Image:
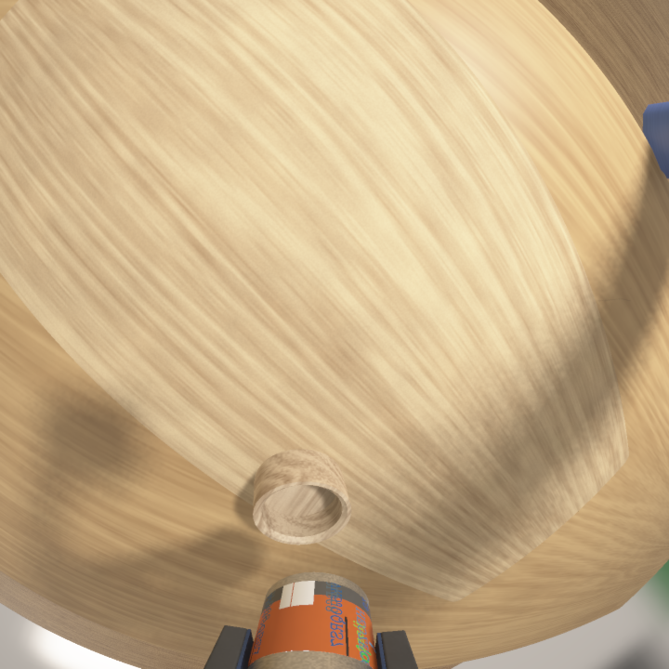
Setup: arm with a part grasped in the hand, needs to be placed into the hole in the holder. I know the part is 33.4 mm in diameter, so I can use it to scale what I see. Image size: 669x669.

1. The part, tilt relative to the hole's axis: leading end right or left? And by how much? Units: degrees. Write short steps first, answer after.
Leading end at [316, 604]
20 mm back along its center line: [314, 648]
If it were straight, that would be at [325, 657]
The difference has a component of 9.4 px left
At about 3.52 px/mm, that's 9.4 / 3.52 = 2.7 mm
Its rear end leans asin(2.7 / 20) = 8° that way, so its leading end points right
=> Right, 8°
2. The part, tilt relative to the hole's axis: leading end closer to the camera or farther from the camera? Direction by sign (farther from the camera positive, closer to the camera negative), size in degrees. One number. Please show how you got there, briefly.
If it were straight, the part would be seen about 64° from end-on
It's seen about 45° from end-on
Its rear end leans 64 - 45 = 19° closer to the camera, so its leading end points farther from the camera
=> 19
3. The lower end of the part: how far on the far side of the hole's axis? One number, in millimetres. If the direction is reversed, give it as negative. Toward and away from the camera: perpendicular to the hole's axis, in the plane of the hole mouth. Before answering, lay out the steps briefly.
Leading end at [316, 604], hole at [302, 516]
Gap along the axis ≈ 46.5 mm
Pushed straight in, it lands at [303, 507]
Its miss has a component of 8.4 px closer to the camera
Scale that way ≈ 1.51 px/mm
Offset = 8.4 / 1.51 = 5.6 mm
=> -5.6
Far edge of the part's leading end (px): [318, 630]
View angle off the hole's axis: 49°
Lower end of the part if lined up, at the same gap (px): [315, 610]
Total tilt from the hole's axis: 20°
